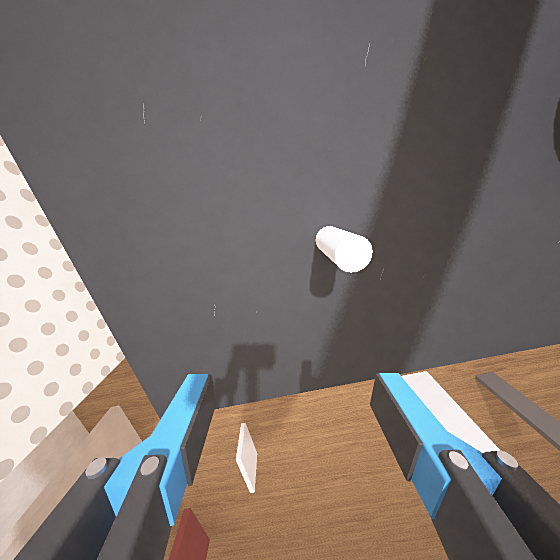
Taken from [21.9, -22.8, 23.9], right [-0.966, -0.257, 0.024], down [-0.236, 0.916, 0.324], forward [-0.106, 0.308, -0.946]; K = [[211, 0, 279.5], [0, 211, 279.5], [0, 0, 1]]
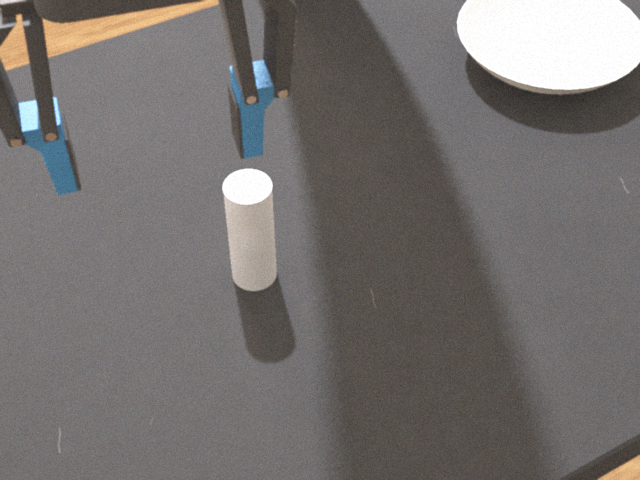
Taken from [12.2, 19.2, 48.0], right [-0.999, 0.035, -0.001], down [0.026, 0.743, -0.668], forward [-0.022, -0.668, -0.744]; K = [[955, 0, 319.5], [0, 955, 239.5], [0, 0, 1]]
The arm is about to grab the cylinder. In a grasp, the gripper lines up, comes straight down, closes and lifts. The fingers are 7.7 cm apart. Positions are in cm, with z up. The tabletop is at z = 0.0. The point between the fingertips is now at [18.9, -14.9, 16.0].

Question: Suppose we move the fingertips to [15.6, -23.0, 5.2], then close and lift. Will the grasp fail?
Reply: Yes.

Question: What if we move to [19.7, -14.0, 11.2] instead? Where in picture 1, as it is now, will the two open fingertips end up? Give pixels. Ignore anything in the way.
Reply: [219, 342] and [327, 342]

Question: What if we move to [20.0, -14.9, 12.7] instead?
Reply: [210, 343] and [333, 343]

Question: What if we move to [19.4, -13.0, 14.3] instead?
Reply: [208, 390] and [339, 388]

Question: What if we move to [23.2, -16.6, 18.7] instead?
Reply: [61, 396] and [306, 393]

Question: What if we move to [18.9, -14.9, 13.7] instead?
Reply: [224, 358] and [355, 357]

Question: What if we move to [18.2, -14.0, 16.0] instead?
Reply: [223, 407] and [376, 405]

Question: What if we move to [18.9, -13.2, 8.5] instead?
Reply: [234, 333] and [325, 333]

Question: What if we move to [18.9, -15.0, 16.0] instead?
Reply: [214, 389] and [372, 388]
